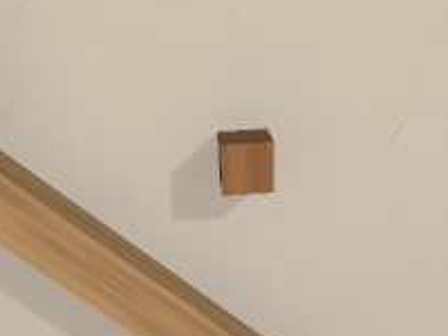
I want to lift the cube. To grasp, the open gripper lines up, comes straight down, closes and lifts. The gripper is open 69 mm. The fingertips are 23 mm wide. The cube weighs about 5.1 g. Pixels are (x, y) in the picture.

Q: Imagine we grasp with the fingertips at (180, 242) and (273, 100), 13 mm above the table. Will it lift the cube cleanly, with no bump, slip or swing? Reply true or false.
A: true
